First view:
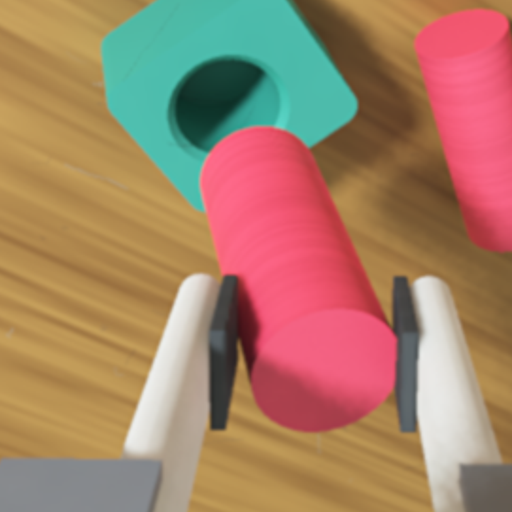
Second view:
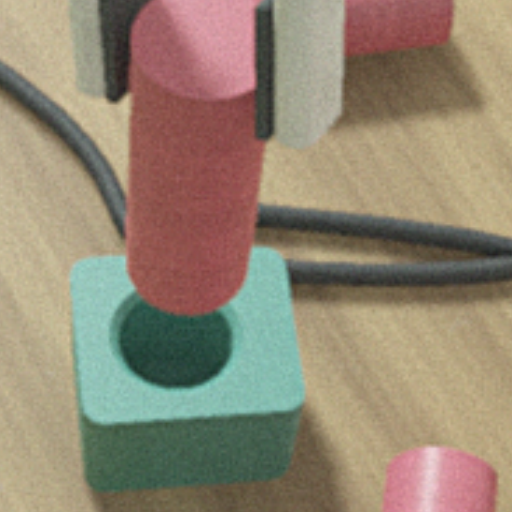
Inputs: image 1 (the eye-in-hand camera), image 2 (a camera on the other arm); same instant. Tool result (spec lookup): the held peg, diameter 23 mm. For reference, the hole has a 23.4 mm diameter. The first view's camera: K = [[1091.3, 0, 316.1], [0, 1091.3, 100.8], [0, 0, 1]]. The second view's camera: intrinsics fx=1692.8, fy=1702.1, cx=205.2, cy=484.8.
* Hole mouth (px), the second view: [176, 335]
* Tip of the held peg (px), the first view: [258, 178]
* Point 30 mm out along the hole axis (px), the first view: [252, 179]
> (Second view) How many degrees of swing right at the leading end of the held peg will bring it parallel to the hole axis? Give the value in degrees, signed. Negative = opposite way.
0.0
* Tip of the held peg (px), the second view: [187, 262]
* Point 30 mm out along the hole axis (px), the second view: [183, 247]
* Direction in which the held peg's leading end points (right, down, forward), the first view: [-0.22, -0.43, 0.88]
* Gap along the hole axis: 27.8 mm
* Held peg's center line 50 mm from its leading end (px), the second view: [202, 79]
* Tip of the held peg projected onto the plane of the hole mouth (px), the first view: [236, 115]
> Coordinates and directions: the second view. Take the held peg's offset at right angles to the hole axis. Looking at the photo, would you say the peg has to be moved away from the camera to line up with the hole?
Yes
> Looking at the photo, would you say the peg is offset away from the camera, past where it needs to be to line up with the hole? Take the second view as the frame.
No
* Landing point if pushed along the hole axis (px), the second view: [180, 343]
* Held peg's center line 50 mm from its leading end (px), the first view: [314, 335]
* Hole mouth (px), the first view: [229, 111]
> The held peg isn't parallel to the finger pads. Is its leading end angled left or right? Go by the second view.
Left
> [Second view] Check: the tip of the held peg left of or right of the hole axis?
Right
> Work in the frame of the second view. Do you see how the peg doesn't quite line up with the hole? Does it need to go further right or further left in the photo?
It needs to go further left.
